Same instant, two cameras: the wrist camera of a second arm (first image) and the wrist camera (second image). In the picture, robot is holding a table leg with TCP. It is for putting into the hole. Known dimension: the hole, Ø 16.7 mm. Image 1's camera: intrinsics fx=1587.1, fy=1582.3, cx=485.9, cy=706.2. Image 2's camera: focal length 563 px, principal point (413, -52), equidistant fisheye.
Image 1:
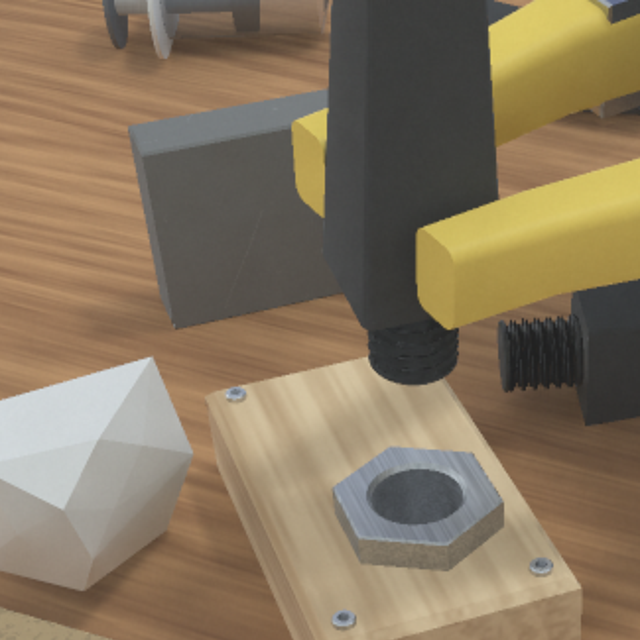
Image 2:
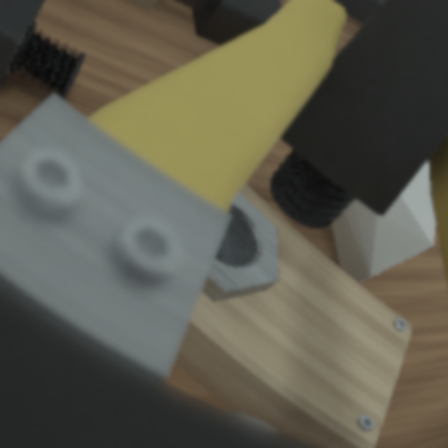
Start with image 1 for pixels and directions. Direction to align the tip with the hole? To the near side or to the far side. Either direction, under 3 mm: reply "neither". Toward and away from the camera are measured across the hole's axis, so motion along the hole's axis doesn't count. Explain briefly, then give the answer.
Image 1: tip at (413, 359), hole at (417, 492)
Image 2: tip at (302, 199), hole at (228, 232)
Let g be the gap along the axis, d the offset away from image 1's camera, and s the offset to the right in image 1
s ≈ 1.0 mm
In image 1 it looks 22.9 mm out along the axis: 0.79 g + 0.61 d = 22.9
In image 2 it looks 5.4 mm across the axis (right is positive): 0.97 d - 0.25 s = 5.4
Solving: g = 24.5 mm, d = 5.8 mm
So: Near side

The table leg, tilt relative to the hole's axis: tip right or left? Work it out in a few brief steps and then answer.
Tip at (413, 359)
50 mm back along its center line: (410, 85)
If it were straight, that would be at (393, 73)
The difference has a component of 15.3 px right
At about 6.7 px/mm, that's 15.3 / 6.7 = 2.3 mm
Its back end leans asin(2.3 / 50) = 3° that way, so its tip points left
So: Left

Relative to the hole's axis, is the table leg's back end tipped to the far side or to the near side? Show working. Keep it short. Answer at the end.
If it were straight, the table leg would be seen about 57° from end-on
It's seen about 53° from end-on
Its back end leans 57 - 53 = 4° to the near side, so its tip points to the far side
So: Near side

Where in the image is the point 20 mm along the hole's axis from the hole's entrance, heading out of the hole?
(410, 400)

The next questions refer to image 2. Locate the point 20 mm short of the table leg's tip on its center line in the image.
(356, 135)

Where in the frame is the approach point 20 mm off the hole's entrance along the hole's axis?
(276, 186)

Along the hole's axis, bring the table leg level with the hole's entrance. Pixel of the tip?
(240, 255)

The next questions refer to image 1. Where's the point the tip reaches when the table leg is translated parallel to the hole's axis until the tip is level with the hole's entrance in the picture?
(421, 472)
